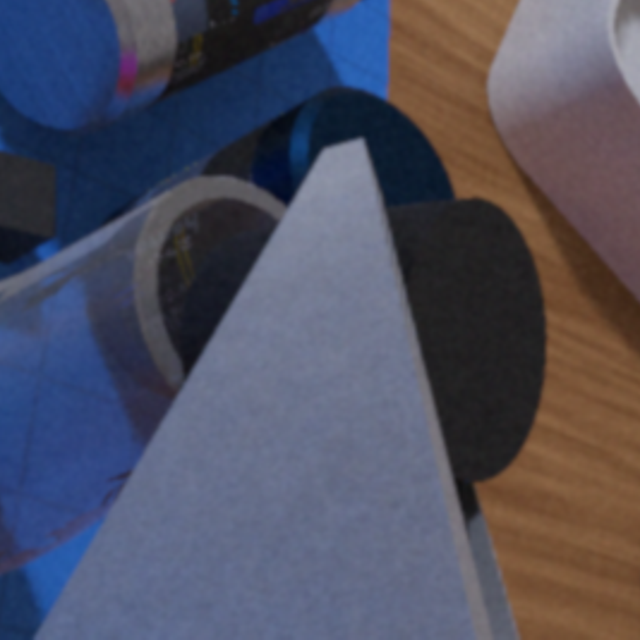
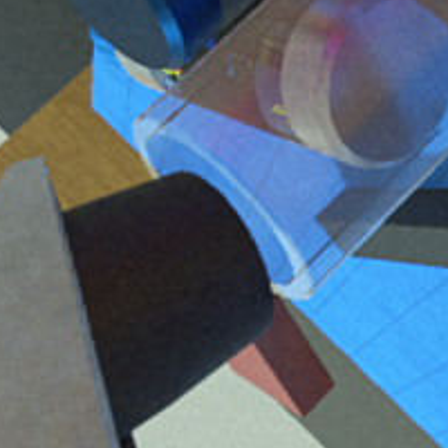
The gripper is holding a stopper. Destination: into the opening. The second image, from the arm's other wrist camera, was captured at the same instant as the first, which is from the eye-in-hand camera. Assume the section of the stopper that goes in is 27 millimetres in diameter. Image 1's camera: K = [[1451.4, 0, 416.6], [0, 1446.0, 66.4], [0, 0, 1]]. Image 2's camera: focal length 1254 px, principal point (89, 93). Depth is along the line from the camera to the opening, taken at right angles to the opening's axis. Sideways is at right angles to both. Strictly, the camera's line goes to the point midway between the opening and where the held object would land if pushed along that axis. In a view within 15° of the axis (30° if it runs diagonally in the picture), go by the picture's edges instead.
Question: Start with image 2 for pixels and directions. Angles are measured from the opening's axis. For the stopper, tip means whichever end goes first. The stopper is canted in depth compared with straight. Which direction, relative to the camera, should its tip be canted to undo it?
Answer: Toward the camera
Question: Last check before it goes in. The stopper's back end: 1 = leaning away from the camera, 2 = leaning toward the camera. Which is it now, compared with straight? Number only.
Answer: 2
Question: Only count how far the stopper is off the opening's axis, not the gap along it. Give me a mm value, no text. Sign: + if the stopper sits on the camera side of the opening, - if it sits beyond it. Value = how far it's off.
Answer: 8.7
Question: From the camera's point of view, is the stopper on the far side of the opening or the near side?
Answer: The near side
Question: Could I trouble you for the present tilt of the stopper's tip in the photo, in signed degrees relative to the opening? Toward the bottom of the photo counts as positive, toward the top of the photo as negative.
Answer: +14°
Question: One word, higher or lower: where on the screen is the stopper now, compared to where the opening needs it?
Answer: lower
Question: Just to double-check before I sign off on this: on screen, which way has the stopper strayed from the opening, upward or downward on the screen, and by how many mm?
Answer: Downward, 3.9 mm
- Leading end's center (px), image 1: (250, 337)
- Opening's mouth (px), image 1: (248, 304)
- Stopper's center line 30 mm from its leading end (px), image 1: (478, 337)
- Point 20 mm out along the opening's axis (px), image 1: (364, 249)
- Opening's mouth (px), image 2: (217, 210)
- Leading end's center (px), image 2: (214, 254)
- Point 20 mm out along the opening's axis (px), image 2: (113, 311)
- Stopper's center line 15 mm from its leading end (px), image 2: (118, 306)
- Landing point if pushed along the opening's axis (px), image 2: (250, 218)
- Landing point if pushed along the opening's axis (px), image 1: (212, 354)
